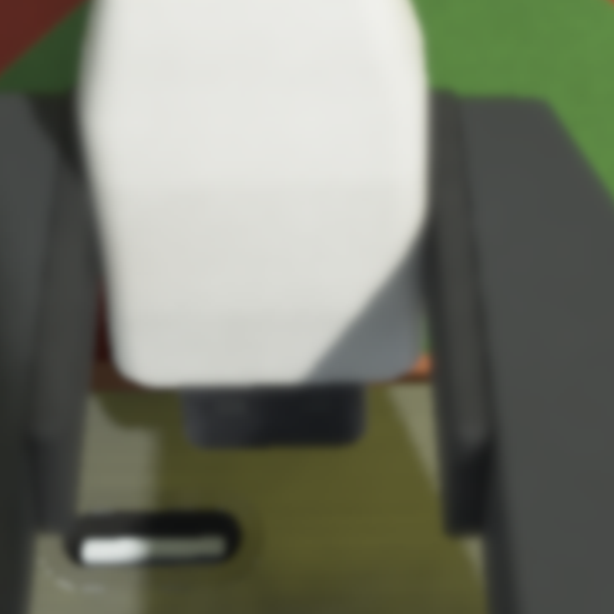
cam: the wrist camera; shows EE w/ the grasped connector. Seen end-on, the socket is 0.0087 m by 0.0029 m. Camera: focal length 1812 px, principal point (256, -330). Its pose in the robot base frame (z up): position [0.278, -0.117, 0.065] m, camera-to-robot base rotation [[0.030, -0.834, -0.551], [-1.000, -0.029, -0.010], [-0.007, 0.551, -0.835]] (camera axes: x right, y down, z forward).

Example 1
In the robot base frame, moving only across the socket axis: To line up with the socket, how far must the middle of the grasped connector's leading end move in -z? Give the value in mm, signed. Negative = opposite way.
-0.1
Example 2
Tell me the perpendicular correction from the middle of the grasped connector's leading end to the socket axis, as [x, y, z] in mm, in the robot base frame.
[-0.5, 6.2, 0.1]
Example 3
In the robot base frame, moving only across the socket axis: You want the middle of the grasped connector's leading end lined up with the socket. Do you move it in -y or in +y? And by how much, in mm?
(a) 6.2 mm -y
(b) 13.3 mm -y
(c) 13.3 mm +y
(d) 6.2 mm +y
d
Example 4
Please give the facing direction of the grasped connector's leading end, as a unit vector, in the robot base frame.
[-1.00, -0.08, 0.00]
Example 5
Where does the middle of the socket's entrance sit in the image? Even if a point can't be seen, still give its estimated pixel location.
(152, 538)
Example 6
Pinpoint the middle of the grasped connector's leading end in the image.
(275, 426)
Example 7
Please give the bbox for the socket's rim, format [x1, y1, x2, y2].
[62, 508, 242, 568]
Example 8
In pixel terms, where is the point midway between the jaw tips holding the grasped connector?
(261, 137)
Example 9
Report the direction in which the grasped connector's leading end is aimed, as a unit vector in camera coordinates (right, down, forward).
[0.05, 0.83, 0.55]
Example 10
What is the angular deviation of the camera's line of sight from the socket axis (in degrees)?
31.5°
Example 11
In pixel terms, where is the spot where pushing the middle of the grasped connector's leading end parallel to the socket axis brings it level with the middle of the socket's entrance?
(283, 534)
